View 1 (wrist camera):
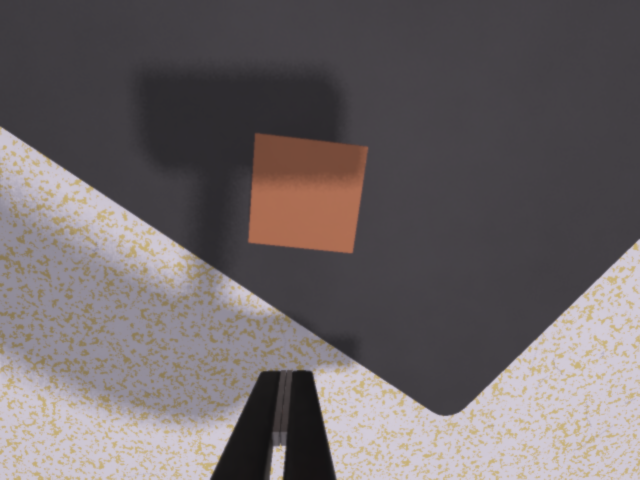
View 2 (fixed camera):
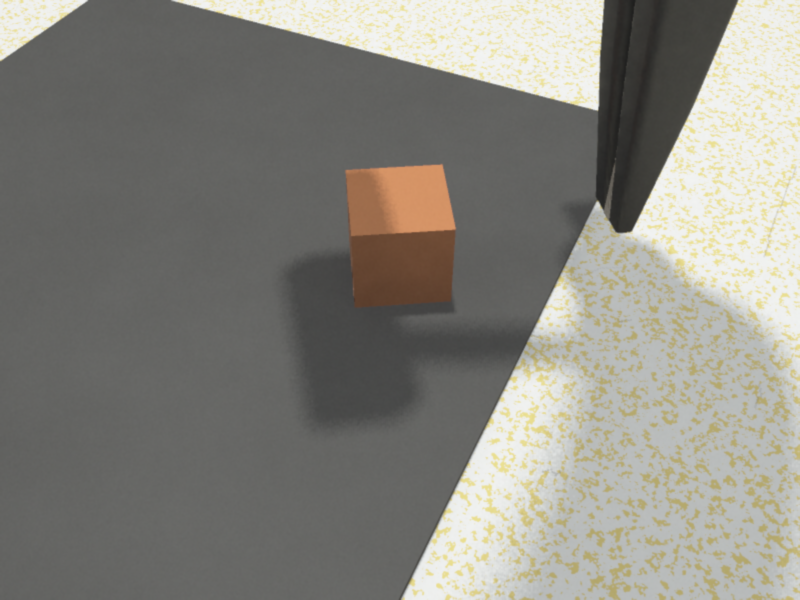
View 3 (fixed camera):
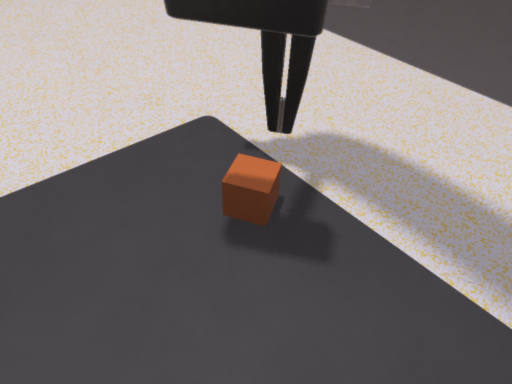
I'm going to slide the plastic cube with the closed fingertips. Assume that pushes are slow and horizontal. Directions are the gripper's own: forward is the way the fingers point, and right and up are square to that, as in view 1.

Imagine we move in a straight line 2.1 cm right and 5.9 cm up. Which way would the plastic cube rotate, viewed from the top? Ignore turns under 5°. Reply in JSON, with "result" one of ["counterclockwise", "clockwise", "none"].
{"result": "counterclockwise"}

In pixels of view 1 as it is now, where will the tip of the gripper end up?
[344, 221]

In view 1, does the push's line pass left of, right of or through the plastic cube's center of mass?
Right of it

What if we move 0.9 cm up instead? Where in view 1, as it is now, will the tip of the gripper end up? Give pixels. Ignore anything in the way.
[286, 353]

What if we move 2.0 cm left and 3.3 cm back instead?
[209, 449]

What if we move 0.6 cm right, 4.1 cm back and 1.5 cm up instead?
[299, 428]
